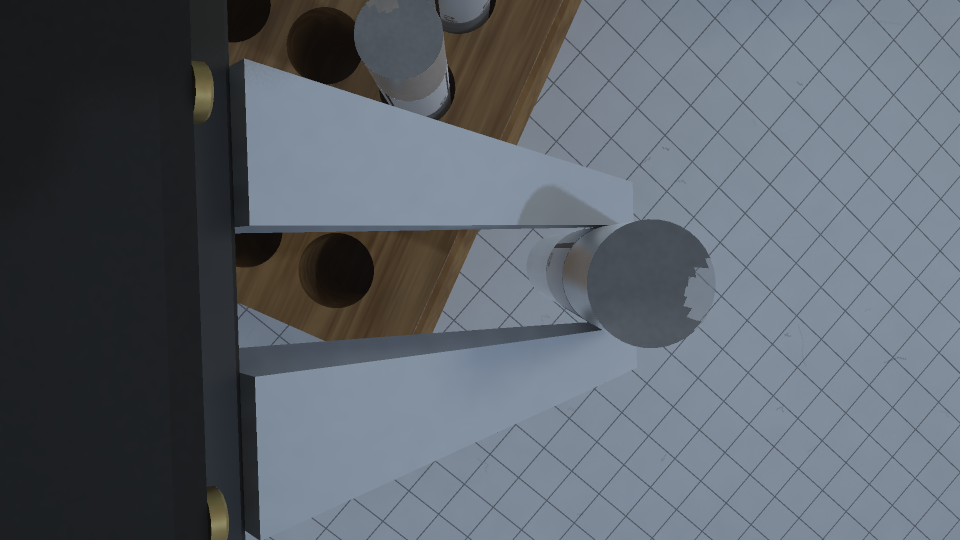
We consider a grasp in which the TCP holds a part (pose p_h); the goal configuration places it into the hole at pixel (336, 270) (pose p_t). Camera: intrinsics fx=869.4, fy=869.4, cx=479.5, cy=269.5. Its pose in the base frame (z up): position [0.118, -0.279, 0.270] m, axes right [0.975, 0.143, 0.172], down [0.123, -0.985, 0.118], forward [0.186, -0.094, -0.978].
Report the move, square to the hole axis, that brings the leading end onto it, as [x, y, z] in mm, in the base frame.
[-43.8, -7.2, -6.9]
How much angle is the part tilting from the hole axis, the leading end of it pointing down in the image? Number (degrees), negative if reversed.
1.5
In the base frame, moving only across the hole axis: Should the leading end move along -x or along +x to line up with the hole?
-x
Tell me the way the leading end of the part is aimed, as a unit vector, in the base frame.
[0.17, -0.07, -0.98]
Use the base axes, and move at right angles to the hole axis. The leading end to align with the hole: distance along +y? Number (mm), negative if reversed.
-7
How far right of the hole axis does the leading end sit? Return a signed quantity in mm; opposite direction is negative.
45
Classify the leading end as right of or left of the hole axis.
Right
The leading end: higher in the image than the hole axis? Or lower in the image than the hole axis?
Higher
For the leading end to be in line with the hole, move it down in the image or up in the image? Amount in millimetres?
1 mm down
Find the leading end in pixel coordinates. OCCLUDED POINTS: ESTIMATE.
[558, 266]
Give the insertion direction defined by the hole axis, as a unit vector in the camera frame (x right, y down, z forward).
[-0.02, -0.05, 1.00]
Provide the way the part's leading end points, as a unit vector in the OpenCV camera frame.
[-0.02, -0.02, 1.00]
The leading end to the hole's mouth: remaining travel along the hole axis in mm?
Hard to tell when looking along the axis: roughly 0 to 10 mm. A side view would settle it.
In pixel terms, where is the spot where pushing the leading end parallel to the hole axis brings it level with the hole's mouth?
[557, 266]
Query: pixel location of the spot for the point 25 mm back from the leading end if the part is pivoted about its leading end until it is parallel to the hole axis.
[573, 273]
